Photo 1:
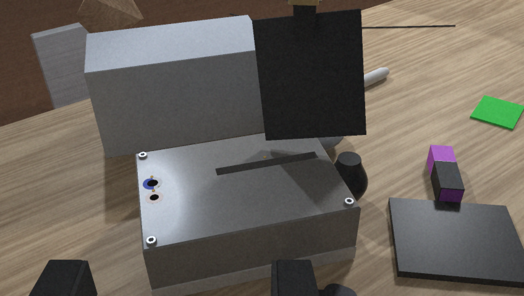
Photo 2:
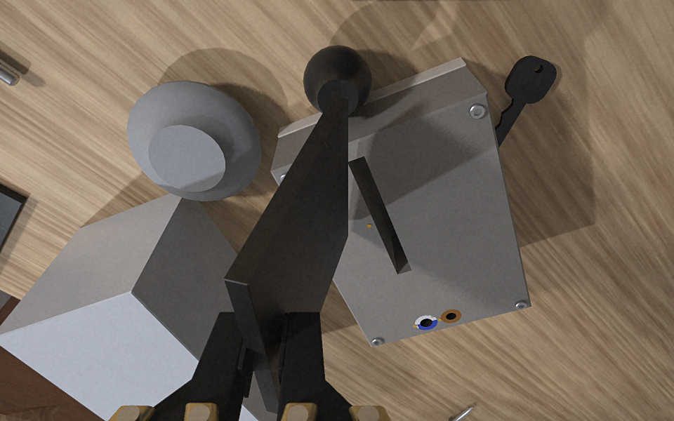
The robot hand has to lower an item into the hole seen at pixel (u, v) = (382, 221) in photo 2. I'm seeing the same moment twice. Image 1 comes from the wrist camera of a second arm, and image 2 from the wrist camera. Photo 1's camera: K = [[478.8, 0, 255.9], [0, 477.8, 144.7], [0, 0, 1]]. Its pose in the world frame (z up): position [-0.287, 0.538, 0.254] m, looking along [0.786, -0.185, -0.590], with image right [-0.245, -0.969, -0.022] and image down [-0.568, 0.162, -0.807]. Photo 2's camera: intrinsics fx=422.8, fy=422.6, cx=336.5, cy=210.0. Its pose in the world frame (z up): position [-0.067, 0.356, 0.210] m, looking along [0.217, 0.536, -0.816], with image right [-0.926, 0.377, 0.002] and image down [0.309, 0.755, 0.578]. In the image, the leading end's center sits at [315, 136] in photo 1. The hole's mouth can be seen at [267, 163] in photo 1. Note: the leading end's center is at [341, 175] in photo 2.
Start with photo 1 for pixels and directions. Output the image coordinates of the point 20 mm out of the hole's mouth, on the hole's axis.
[267, 138]
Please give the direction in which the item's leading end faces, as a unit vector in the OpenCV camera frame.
[0.11, 0.94, 0.32]
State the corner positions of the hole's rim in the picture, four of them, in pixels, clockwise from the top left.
[215, 168], [314, 151], [318, 157], [217, 175]
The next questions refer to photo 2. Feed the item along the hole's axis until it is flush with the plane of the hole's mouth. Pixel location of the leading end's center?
[341, 162]
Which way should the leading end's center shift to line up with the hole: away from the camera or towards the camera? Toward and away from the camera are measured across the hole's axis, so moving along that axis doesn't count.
Away
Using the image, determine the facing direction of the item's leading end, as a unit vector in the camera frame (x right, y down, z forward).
[0.27, -0.66, 0.70]
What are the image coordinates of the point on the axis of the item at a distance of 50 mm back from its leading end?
[299, 270]
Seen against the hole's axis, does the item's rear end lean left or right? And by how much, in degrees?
Left, 17°
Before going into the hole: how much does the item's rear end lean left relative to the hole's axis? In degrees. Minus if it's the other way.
17
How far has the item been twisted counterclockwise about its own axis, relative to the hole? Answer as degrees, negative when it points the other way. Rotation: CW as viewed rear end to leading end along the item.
-22
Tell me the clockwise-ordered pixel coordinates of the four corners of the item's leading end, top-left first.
[332, 96], [348, 98], [348, 235], [336, 233]
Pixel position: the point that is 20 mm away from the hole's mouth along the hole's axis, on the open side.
[386, 249]
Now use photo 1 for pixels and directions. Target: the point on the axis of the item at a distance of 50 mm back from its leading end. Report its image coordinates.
[309, 64]
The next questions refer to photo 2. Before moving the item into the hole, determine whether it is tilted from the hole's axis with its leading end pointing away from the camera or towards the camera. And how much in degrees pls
Towards, 6°
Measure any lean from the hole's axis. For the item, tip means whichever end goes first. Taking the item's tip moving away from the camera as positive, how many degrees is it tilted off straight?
-6°
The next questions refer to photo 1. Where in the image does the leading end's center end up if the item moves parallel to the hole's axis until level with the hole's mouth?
[314, 149]
